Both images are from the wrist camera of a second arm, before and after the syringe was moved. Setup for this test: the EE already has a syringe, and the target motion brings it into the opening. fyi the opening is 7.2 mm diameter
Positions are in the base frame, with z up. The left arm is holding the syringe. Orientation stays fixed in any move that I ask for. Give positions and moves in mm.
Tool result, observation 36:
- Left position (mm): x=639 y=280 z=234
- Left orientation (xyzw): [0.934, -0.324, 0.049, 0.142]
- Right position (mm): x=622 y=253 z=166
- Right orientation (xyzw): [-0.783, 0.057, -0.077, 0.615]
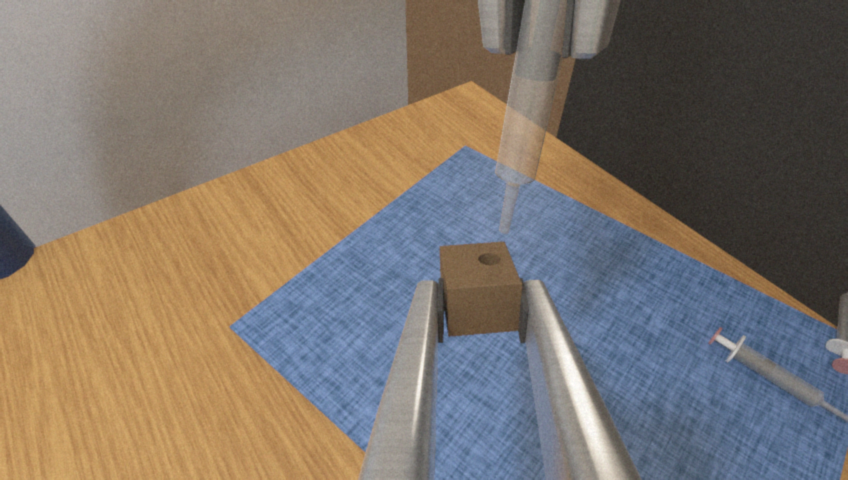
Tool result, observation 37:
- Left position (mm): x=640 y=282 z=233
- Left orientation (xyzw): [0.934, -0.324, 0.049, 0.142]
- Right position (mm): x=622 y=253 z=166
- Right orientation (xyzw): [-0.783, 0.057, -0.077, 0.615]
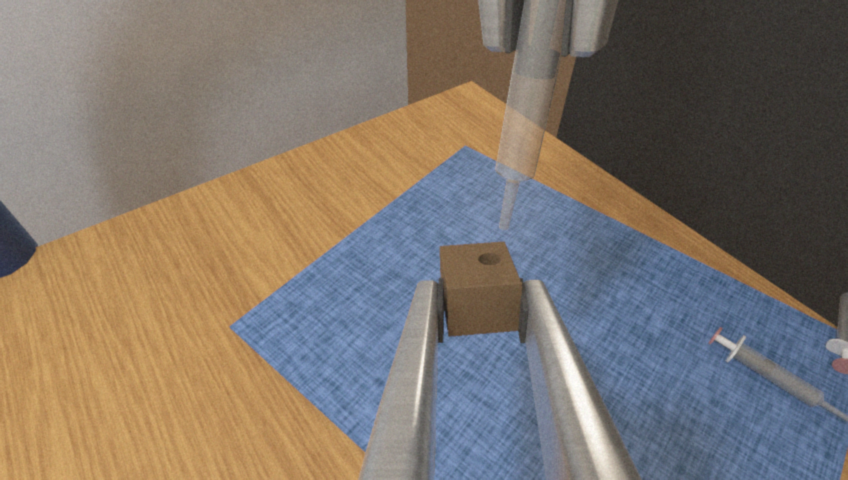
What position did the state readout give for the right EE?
x=622 y=253 z=166

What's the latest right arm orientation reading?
[-0.783, 0.057, -0.077, 0.615]
